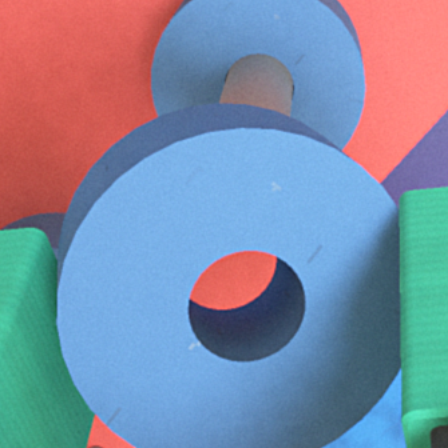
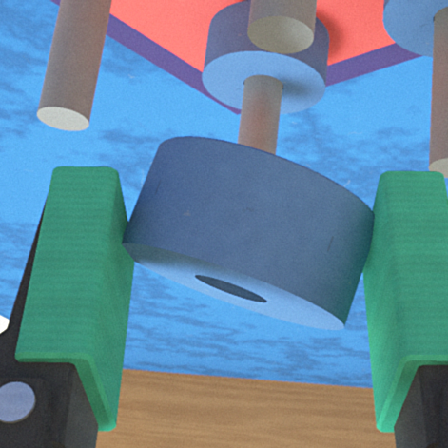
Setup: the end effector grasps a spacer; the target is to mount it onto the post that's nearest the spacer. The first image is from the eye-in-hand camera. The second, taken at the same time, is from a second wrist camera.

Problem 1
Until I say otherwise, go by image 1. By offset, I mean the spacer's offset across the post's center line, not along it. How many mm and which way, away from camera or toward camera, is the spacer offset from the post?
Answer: 1.5 mm away from the camera.
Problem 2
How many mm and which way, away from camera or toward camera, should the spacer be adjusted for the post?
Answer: 1.5 mm toward the camera.
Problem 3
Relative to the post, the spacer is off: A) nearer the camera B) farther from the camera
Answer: B
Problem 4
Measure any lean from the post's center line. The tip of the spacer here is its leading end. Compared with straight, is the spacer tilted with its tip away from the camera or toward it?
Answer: It's tilted with its tip away from the camera.
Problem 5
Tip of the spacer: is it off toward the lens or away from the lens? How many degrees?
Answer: Away from the lens, 10°
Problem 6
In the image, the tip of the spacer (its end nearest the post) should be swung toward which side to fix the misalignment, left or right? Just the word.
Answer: right
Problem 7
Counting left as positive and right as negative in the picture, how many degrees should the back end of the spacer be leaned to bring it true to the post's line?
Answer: 11°
